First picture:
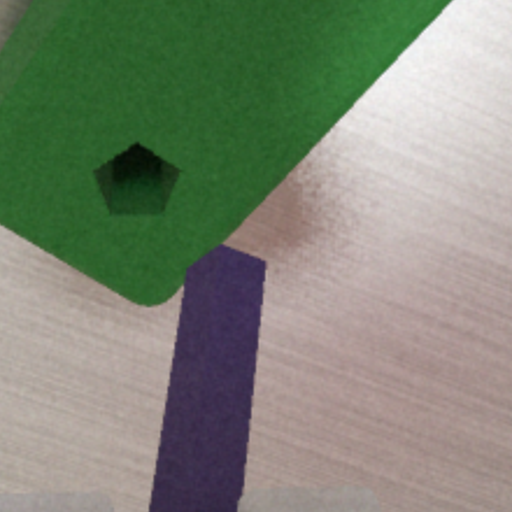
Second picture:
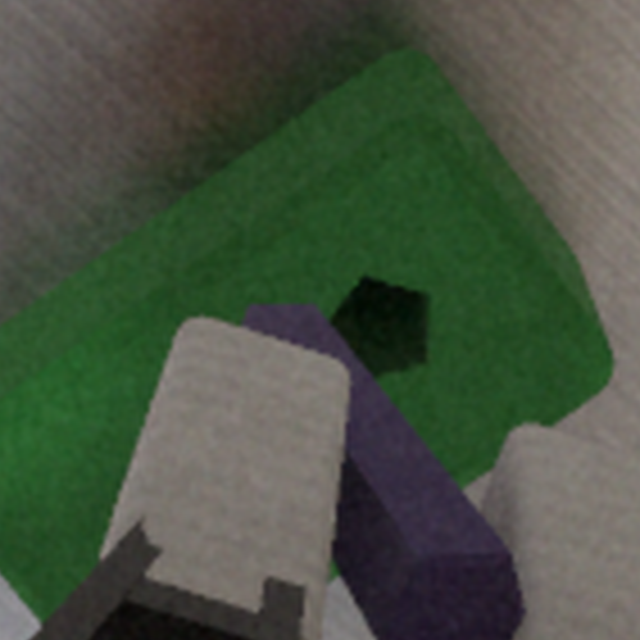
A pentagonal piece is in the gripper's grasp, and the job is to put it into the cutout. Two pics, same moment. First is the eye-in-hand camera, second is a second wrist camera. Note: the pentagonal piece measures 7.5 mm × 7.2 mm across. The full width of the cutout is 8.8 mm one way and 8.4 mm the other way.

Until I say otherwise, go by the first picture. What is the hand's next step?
Swing the pentagonal piece's rear end 8° right and 11° toward the camera, pivoting on its leading end. Roll it 14° clockwise, as seen from its rear end. Move the pentagonal piece 8.7 mm left and 2.2 mm toward the camera. Then push it straight in.
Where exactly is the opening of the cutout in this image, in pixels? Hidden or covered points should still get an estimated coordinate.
(136, 184)
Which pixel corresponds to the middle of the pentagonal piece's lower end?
(229, 270)
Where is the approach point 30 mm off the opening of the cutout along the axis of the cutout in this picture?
(132, 378)
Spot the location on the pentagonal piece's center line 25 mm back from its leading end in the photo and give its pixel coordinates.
(200, 494)
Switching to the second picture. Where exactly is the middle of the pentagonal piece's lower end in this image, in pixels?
(277, 346)
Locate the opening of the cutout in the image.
(380, 329)
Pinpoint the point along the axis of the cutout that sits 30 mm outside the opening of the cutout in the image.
(399, 519)
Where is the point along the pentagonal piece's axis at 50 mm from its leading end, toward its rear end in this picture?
(459, 620)
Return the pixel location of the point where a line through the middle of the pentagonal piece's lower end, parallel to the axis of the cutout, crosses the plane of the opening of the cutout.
(279, 279)
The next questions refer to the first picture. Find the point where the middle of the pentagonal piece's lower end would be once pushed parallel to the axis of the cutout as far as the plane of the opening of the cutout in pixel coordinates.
(222, 197)
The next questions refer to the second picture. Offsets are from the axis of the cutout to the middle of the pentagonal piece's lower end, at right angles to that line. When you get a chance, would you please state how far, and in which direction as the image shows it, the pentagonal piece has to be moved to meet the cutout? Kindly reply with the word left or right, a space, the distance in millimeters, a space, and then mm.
right 7.7 mm
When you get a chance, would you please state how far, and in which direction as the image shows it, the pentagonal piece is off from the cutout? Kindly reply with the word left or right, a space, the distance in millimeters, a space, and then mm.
left 7.7 mm
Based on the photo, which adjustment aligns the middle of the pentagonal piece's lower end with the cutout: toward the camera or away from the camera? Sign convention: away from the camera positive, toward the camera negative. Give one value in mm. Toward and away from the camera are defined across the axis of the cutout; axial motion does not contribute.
4.6
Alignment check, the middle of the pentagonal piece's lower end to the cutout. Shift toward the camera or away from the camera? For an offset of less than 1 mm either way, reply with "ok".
away
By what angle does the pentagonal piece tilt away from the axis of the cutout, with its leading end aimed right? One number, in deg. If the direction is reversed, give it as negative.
-11
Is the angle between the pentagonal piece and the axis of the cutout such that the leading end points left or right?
left
